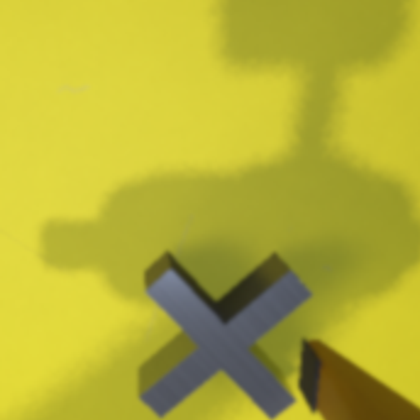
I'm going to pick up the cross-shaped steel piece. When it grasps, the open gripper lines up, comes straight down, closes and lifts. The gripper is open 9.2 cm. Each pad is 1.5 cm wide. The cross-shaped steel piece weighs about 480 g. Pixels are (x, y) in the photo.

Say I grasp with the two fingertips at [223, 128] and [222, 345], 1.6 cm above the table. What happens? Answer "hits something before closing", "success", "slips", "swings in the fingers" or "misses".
hits something before closing
